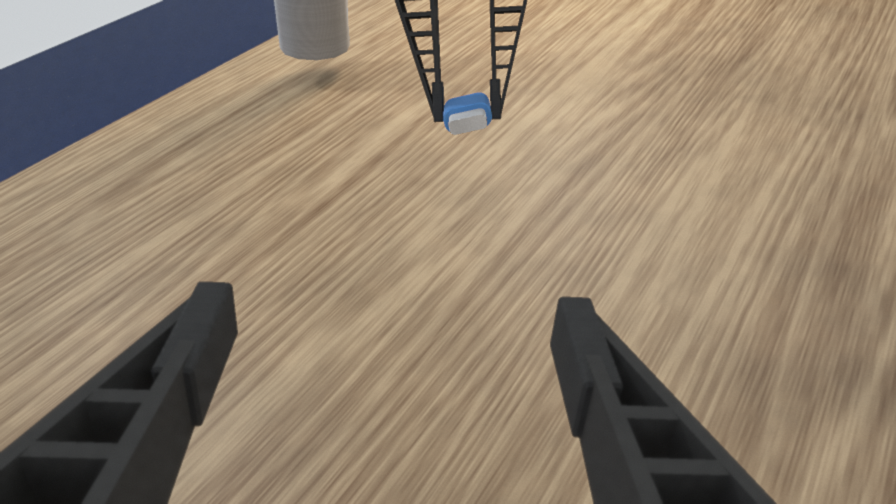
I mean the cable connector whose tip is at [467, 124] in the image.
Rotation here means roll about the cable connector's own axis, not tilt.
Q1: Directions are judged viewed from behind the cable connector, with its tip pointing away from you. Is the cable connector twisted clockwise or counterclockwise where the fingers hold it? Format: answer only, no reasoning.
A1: Clockwise
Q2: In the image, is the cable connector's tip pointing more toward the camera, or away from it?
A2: Toward
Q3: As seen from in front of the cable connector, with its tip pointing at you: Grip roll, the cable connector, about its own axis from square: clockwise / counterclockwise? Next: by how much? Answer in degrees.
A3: Counterclockwise, 9.0 degrees
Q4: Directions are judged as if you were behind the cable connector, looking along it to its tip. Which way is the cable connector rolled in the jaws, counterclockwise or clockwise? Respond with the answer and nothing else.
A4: Clockwise
